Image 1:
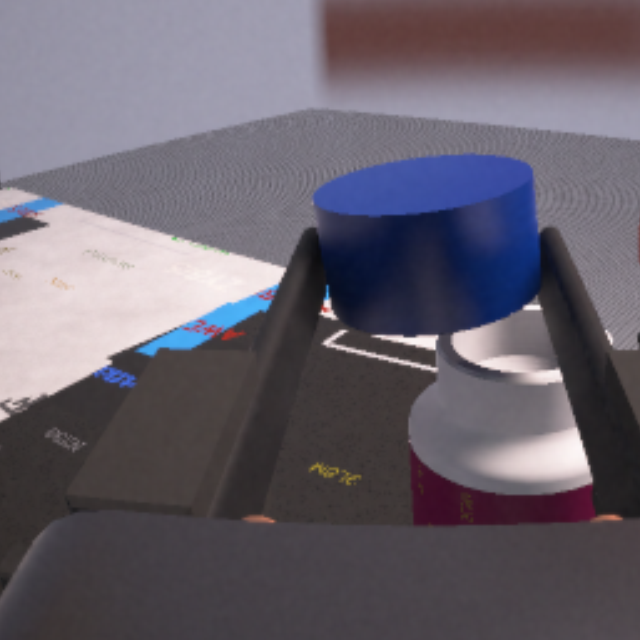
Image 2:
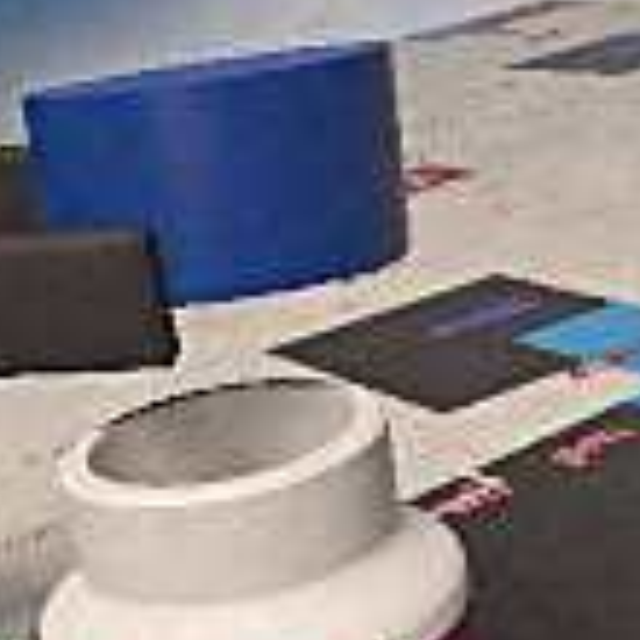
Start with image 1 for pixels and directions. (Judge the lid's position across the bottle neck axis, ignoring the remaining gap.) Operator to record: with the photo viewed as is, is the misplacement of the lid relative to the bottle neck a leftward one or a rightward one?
Leftward
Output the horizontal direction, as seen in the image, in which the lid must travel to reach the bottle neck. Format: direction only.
right
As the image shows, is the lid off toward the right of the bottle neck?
No
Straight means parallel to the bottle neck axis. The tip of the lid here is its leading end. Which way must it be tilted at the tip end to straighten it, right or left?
left
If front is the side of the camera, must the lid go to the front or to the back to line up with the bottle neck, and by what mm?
To the back, 7 mm.
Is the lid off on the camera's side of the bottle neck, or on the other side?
the camera's side
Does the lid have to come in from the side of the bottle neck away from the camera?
No
